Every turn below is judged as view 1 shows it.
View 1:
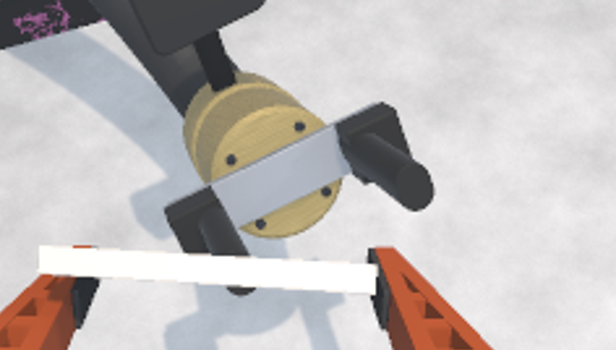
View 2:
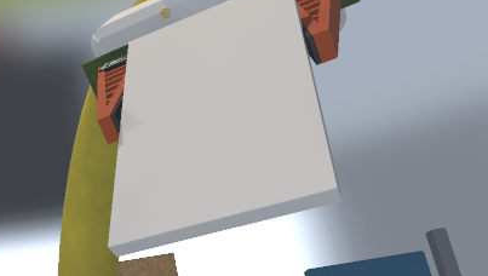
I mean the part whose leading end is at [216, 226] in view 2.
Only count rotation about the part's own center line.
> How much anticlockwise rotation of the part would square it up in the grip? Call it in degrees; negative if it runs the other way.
+3
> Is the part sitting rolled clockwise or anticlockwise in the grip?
clockwise
